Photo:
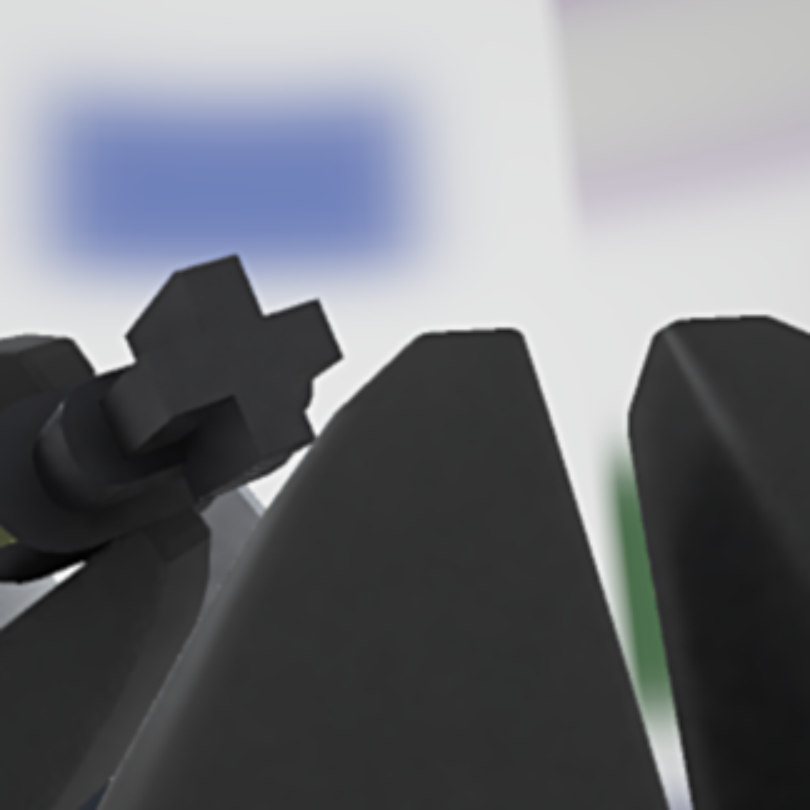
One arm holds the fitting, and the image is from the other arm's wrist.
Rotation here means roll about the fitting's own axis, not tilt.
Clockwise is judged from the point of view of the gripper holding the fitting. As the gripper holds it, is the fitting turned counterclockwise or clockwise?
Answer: counterclockwise
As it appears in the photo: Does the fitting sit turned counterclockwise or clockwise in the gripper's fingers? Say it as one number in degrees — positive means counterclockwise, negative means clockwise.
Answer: -11
